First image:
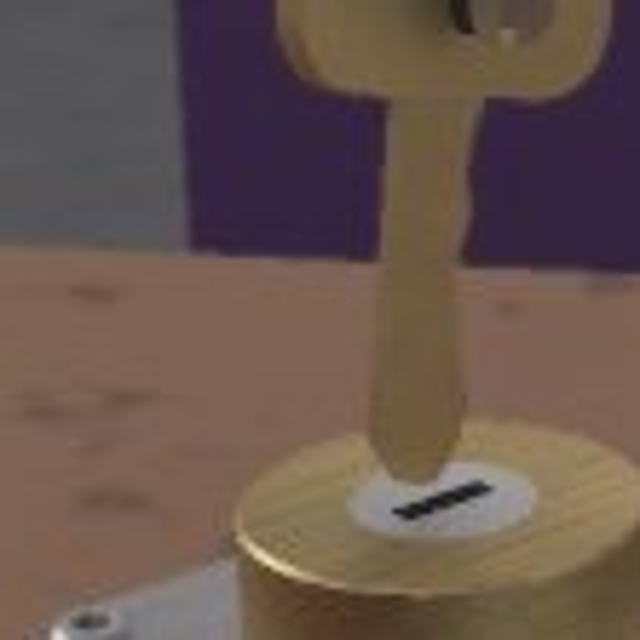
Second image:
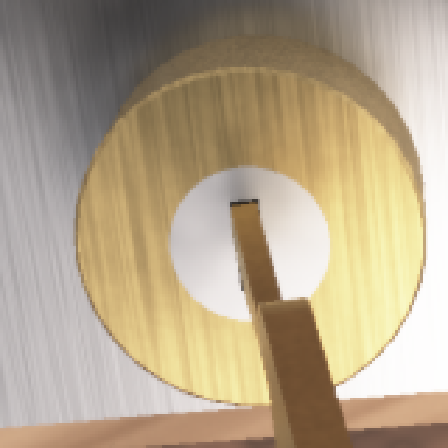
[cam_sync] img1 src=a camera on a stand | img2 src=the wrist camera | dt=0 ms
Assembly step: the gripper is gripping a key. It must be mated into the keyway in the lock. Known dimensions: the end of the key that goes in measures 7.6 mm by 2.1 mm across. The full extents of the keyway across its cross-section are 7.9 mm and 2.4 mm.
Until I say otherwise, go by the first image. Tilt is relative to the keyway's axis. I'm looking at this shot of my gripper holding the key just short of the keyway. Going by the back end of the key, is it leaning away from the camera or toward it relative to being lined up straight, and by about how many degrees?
Away from the camera, 16°
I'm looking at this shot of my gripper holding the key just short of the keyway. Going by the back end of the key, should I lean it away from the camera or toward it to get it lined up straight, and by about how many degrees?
Toward the camera, 16°
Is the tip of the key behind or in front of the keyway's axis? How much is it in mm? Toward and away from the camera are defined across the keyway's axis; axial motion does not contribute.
1 mm in front
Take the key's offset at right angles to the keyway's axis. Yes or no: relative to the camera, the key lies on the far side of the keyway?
No
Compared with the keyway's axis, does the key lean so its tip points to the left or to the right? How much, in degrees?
6° left
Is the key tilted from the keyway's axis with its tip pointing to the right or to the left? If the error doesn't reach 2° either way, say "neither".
left
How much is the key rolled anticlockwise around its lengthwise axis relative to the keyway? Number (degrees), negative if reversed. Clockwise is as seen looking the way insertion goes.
0
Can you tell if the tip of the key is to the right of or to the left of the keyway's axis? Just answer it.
left
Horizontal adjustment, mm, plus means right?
2 mm
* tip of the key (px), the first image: x=415, y=482
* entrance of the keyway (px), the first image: x=443, y=501
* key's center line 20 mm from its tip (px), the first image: x=433, y=206
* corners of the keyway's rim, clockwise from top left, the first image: x=388, y=511, x=477, y=480, x=497, y=491, x=408, y=522
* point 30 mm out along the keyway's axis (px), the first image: x=426, y=113
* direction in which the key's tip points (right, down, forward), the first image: [-0.07, 1.00, 0.00]
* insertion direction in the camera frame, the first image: [0.01, 0.95, 0.30]
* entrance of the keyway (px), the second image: x=249, y=245
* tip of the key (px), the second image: x=244, y=226
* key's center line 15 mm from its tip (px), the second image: x=269, y=327
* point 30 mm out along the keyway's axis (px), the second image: x=219, y=380
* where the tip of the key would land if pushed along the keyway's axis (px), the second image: x=246, y=218
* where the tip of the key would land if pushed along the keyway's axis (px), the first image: x=416, y=510
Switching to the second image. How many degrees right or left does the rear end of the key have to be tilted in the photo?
14° left.
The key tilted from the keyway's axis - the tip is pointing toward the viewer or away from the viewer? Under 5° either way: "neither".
toward
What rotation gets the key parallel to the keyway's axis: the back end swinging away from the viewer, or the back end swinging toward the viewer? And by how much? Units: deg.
11° toward
